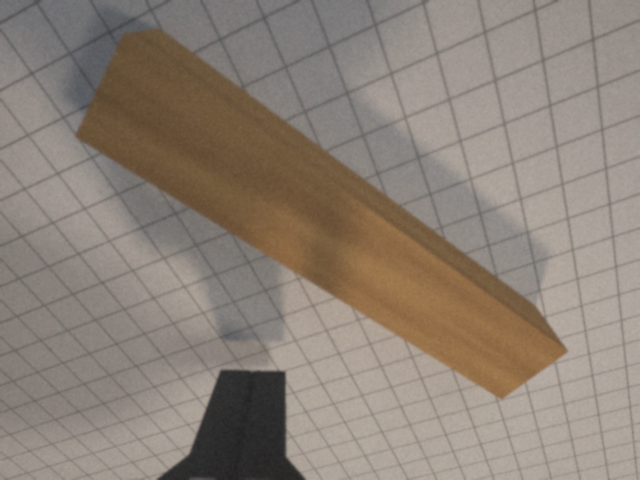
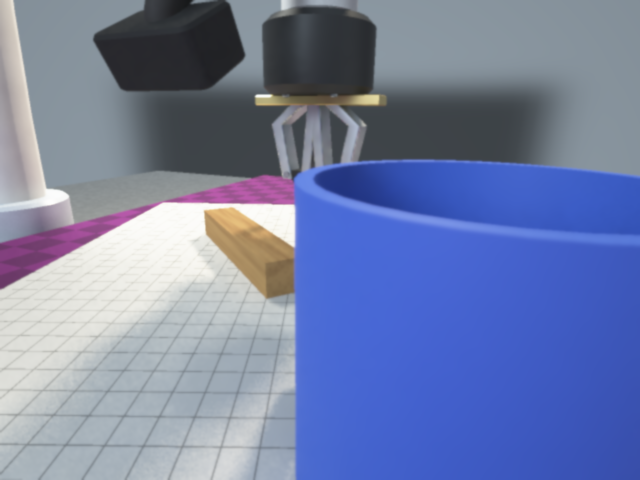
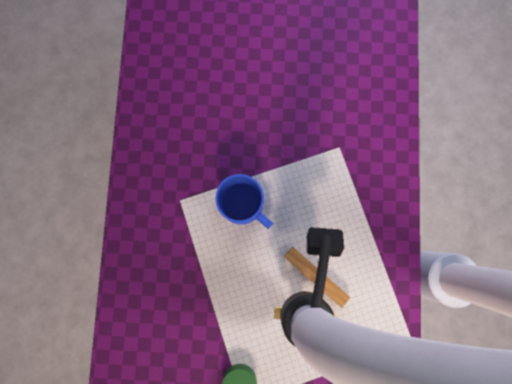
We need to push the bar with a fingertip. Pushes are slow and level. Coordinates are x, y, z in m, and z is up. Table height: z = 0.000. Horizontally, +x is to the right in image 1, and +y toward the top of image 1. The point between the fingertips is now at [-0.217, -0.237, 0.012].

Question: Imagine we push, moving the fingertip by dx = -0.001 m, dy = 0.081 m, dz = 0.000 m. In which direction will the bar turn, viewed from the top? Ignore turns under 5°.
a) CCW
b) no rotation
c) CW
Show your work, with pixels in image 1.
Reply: The push goes from [253, 382] to [219, 111].
In image 1, it goes mostly up.
The center of mass is at [353, 239].
The push's line passes left of the center of mass.
Pushing up, left of the center of mass, turns it clockwise.
Answer: c

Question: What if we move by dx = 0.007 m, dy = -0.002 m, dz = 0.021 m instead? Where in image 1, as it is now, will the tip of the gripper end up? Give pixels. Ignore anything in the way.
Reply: [269, 447]

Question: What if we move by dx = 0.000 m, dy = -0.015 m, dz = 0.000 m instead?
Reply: [257, 415]
